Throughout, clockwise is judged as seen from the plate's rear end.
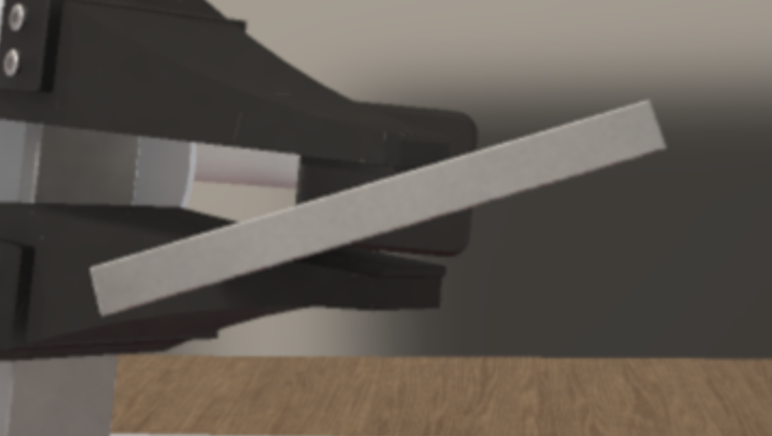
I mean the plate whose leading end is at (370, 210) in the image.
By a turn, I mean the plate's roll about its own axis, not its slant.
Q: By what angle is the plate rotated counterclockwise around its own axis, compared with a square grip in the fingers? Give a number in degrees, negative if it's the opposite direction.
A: -22
